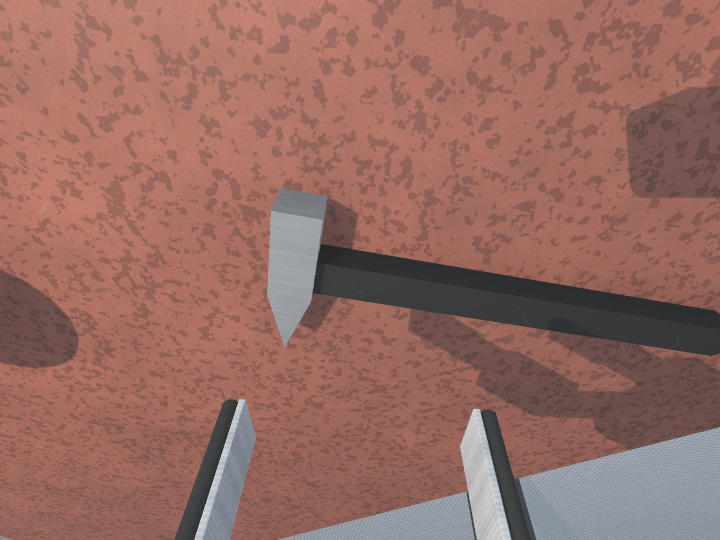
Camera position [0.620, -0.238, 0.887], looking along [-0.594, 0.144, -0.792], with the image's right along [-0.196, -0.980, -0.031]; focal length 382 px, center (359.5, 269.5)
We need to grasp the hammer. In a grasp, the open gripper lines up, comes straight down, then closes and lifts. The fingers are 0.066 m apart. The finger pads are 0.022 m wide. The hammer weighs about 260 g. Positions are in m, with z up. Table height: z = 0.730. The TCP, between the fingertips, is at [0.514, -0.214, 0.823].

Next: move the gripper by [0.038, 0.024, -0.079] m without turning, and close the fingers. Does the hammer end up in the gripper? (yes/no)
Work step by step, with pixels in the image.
Open fingertips: [212, 202] and [369, 207]
Their height above the table: 0.014 m
Way in: clear.
The fingers overlap it by 0.008 m from their tips.
Width at the pads: 0.021 m
Once gripped, the pads press on it head-on.
Weight: about 260 g
Center of mass: [332, 269], 0.035 m horizontally from the middle of where it's gripped
The pads can hold that.
Answer: yes

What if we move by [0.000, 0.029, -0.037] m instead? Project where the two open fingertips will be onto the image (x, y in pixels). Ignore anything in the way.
[206, 338] and [373, 344]

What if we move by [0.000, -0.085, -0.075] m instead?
[480, 243] and [635, 249]
